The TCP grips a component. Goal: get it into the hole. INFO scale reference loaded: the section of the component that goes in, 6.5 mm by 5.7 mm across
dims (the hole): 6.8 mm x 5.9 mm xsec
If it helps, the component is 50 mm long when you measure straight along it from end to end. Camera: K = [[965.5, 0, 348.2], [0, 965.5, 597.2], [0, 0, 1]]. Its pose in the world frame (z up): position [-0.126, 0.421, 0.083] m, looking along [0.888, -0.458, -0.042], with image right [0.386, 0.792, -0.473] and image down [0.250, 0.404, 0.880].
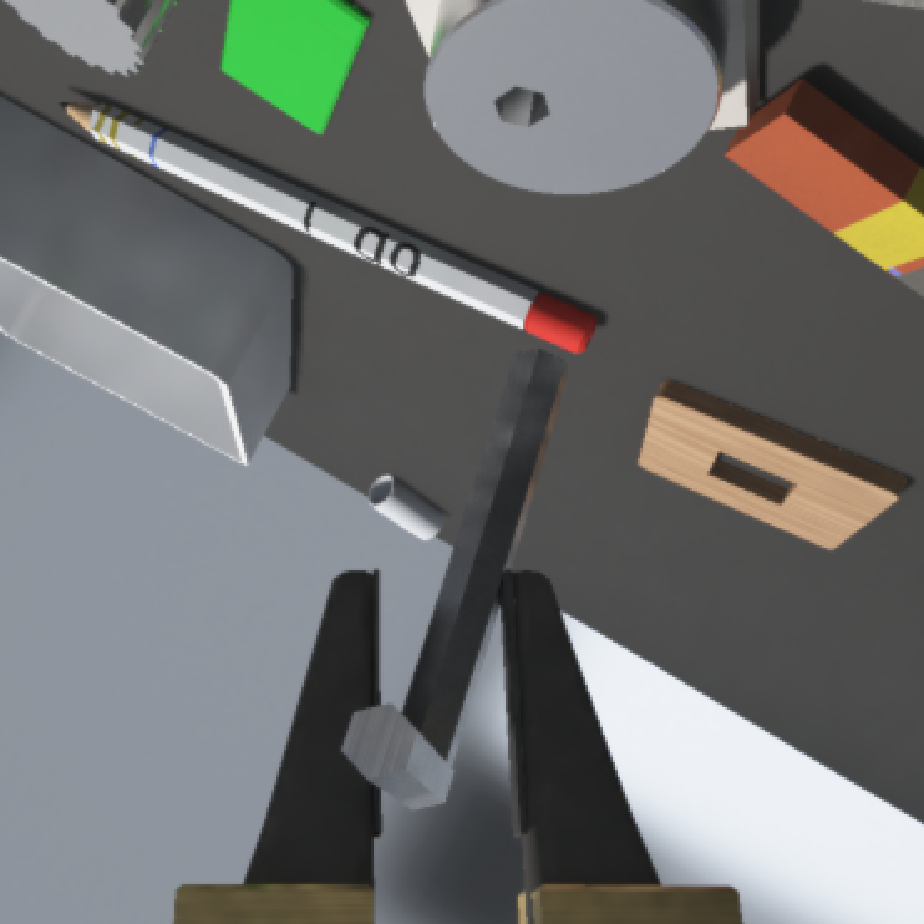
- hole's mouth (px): (521, 107)
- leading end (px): (542, 363)
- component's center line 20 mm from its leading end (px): (491, 528)
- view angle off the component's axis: 59.5°
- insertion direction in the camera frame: [0.17, -0.97, 0.20]
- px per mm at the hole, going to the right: 8.7
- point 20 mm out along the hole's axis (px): (497, 263)
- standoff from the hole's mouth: 31 mm
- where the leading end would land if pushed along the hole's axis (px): (577, 117)
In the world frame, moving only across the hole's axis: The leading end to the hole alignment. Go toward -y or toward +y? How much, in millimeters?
6 mm -y
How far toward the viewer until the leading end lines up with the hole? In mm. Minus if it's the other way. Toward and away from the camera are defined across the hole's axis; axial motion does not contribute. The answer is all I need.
1
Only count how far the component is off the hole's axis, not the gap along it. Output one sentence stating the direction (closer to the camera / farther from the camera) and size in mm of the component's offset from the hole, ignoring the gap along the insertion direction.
The component is 1 mm farther from the camera.
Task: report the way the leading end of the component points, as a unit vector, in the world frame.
[0.11, -0.24, -0.97]
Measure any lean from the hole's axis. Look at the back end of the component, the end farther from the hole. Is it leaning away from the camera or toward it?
Toward it
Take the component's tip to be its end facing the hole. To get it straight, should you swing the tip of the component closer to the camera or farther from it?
closer
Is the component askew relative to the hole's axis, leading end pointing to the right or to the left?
right
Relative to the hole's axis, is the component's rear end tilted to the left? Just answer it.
yes
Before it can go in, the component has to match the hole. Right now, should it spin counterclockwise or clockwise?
counterclockwise
